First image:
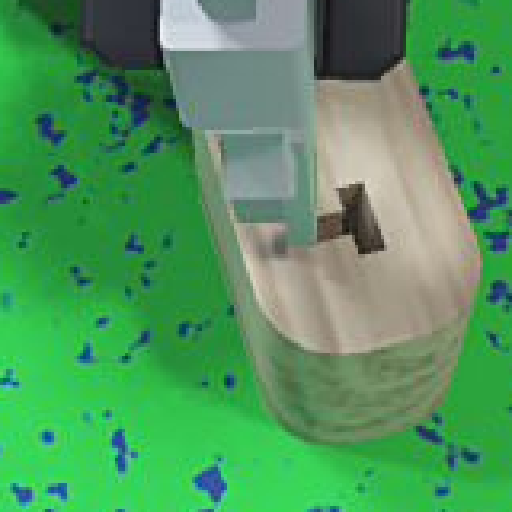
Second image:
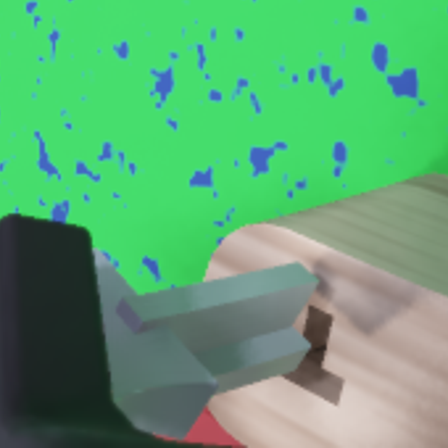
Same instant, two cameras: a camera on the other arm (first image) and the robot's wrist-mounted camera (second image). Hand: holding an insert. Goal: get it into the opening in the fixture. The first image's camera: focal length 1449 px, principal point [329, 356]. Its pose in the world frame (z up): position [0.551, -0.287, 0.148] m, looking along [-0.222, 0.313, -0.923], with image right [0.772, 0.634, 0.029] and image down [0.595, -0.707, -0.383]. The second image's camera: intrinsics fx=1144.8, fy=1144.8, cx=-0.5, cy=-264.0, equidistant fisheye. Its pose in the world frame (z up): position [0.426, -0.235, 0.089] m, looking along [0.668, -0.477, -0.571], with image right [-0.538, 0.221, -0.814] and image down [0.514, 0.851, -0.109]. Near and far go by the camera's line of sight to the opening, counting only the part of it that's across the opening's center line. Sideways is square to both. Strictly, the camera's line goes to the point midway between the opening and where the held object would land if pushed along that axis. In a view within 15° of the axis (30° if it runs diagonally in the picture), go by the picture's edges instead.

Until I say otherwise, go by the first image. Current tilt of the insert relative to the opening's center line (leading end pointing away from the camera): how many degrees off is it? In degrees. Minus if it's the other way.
1

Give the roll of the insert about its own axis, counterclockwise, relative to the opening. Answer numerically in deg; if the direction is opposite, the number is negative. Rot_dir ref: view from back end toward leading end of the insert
-18

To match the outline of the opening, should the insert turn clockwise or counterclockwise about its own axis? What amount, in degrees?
Counterclockwise, 18°

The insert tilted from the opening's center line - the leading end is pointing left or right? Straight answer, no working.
Right

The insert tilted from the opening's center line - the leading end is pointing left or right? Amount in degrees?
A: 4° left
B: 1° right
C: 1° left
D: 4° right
D

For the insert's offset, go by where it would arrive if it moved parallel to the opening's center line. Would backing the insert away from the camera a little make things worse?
No

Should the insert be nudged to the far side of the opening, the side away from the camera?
Yes
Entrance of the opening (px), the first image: [336, 225]
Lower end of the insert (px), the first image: [277, 211]
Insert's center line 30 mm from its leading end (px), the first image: [252, 59]
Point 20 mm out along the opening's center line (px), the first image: [343, 133]
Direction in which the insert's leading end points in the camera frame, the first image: [0.04, 0.37, 0.93]
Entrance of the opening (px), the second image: [312, 350]
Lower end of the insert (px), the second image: [289, 305]
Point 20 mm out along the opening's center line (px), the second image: [165, 405]
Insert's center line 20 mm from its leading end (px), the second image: [133, 343]
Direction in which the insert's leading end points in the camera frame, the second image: [0.80, 0.18, 0.57]
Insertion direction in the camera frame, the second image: [0.81, 0.11, 0.57]
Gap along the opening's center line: 6.0 mm
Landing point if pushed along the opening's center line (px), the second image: [329, 291]
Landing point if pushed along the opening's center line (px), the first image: [277, 236]

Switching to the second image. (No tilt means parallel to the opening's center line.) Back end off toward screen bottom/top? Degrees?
Toward screen top, 3°

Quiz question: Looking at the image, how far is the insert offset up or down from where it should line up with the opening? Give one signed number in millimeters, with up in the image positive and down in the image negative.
+5.0 mm

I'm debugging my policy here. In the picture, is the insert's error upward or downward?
Upward
